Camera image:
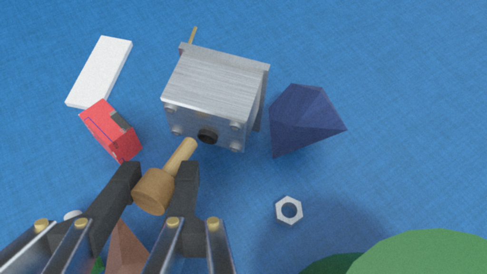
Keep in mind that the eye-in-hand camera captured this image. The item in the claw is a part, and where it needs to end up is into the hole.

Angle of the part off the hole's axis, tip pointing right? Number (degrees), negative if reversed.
10.7

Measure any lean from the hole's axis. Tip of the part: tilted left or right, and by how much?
Right by 10.7°

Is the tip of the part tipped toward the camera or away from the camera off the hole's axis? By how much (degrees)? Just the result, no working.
away, 11.6°

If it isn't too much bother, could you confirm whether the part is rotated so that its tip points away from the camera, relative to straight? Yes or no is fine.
Yes

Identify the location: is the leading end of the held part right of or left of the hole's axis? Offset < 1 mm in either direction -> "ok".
left

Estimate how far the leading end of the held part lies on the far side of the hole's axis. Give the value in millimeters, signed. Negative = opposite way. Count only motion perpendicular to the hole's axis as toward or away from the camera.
-1.9

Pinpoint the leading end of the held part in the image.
[192, 141]

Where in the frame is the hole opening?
[206, 139]

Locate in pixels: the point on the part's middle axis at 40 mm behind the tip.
[152, 196]

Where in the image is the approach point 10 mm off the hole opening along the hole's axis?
[200, 154]

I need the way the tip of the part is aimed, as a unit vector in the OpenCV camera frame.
[0.39, -0.66, 0.64]

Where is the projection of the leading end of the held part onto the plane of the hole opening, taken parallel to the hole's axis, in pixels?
[195, 133]

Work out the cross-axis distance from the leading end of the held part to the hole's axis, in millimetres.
7.5 mm
